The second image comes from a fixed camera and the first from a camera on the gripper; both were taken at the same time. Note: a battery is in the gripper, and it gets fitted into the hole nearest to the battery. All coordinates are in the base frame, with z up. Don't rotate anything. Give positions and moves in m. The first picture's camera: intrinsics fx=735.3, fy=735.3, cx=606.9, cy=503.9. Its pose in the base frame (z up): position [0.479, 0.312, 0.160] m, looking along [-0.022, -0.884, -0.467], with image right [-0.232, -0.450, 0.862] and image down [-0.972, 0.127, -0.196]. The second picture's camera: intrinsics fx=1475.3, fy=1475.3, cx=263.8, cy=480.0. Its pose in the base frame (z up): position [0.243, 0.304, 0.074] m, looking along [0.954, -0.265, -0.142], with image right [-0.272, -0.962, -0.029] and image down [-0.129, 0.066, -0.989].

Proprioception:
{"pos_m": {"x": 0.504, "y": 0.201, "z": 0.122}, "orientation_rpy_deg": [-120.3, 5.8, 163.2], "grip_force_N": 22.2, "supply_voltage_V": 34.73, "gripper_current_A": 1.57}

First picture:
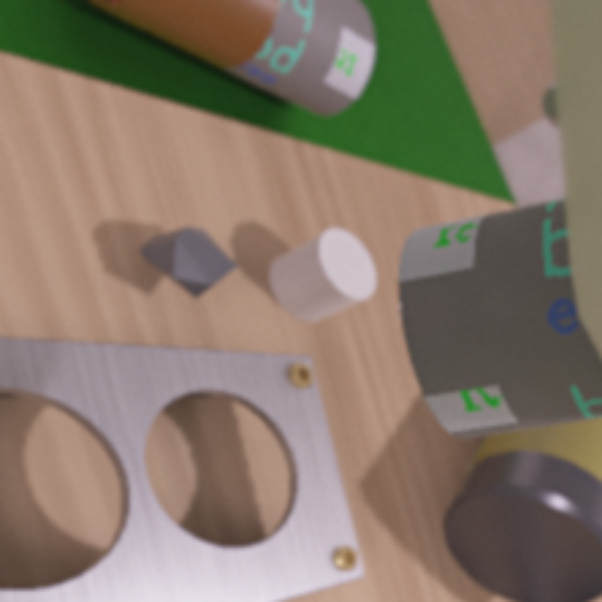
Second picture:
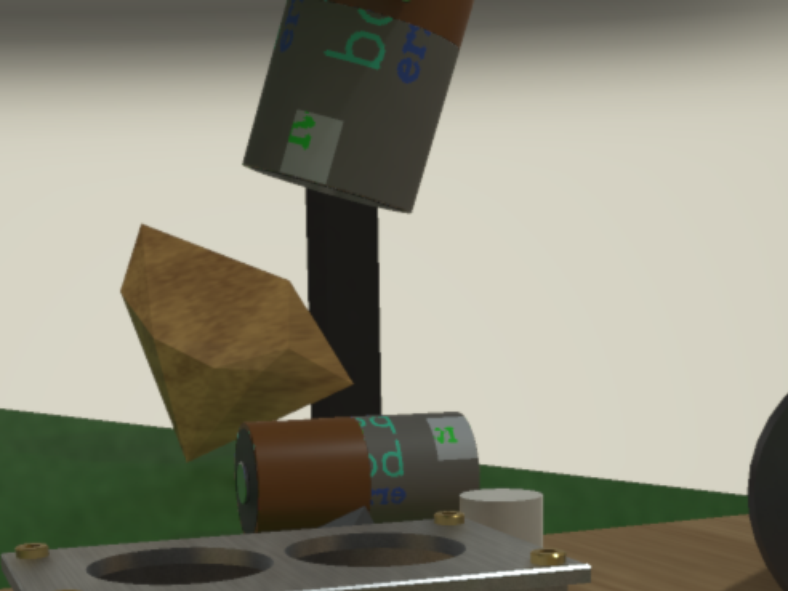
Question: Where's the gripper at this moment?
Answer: {"x": 0.504, "y": 0.201, "z": 0.122}
